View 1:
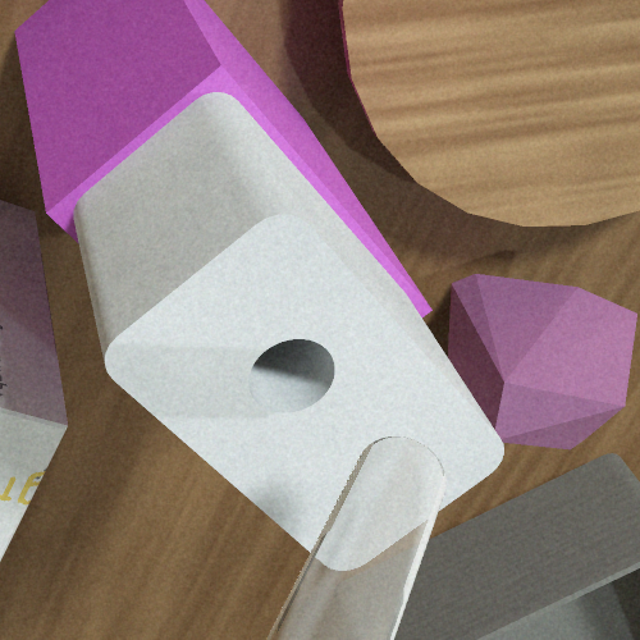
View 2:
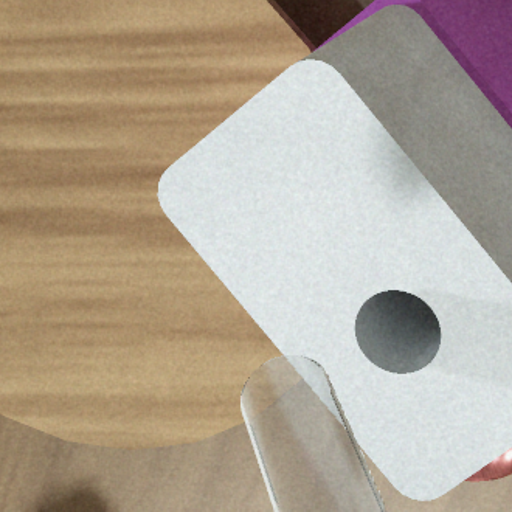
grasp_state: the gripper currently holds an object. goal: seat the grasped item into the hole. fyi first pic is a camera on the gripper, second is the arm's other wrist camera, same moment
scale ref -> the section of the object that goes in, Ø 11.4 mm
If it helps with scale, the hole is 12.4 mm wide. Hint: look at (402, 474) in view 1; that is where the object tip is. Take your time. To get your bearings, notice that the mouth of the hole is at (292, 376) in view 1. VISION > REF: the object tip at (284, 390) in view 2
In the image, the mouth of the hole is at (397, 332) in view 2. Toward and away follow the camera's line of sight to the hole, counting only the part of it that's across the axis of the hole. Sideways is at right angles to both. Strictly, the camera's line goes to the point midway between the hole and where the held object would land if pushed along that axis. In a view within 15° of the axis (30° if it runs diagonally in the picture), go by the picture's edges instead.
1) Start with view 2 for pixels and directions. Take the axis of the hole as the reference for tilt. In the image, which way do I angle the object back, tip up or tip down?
Tip down
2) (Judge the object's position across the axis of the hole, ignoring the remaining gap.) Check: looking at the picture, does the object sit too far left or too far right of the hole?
Too far left
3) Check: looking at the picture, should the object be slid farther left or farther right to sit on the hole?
Farther right
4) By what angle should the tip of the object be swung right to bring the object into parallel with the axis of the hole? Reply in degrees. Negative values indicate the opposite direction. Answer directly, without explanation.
30.8
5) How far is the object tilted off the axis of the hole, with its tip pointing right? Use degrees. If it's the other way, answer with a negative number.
-30.8
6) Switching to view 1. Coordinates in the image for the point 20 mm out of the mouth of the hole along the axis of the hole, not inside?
(331, 466)
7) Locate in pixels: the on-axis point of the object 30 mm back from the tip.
(344, 608)
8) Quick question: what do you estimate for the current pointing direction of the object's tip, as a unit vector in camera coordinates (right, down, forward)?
[0.33, -0.33, 0.88]
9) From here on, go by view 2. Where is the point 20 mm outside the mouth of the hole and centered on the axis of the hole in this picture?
(355, 393)
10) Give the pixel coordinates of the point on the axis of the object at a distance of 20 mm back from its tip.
(321, 487)
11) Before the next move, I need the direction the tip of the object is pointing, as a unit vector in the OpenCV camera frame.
[-0.36, -0.38, 0.85]
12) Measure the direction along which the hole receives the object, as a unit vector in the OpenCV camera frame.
[0.17, -0.23, 0.96]
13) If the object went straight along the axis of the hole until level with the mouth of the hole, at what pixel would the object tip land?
(338, 323)
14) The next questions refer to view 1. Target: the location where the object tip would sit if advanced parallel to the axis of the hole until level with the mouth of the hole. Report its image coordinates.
(350, 374)
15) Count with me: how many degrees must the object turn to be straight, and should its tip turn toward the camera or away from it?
23.2 degrees, toward the camera.
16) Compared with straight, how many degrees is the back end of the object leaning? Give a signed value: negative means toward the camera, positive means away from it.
-23.2°
